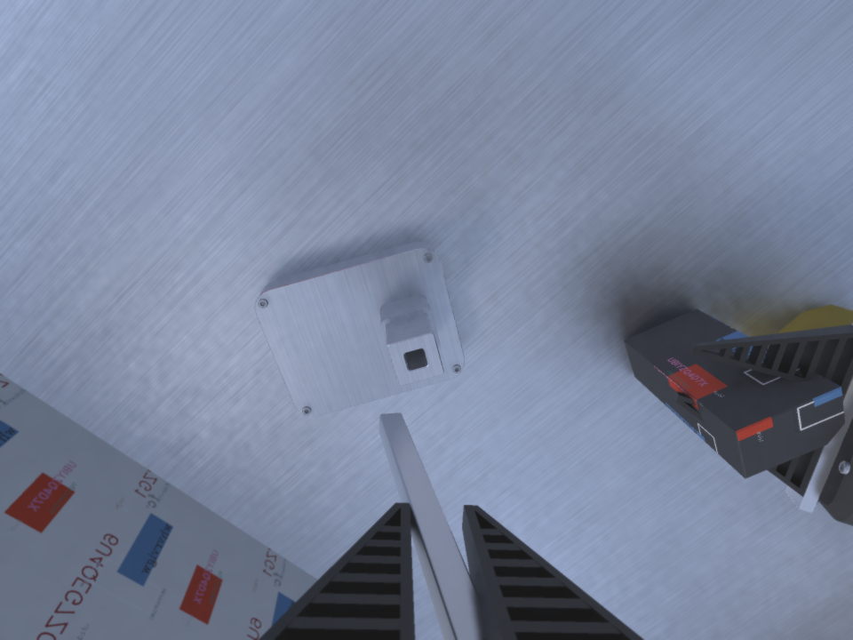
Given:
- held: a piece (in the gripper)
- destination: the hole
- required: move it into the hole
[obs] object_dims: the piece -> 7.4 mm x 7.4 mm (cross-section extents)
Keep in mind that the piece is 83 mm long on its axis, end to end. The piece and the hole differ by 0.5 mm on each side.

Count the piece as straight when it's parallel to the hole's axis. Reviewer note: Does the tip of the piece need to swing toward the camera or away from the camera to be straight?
The tip needs to swing 2° toward the camera.
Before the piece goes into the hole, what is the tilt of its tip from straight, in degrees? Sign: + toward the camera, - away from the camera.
-2°
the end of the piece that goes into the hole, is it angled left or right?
left
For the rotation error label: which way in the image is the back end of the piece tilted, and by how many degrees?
Right, 9°
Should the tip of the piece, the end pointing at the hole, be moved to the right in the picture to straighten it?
Yes
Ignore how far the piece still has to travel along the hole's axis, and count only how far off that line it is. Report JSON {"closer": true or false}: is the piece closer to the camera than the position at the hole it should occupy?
{"closer": false}
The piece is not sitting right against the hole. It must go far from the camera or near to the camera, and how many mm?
Near to the camera, by 1.4 mm.
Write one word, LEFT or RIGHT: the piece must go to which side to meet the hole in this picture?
RIGHT
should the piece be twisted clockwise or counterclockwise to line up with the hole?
counterclockwise
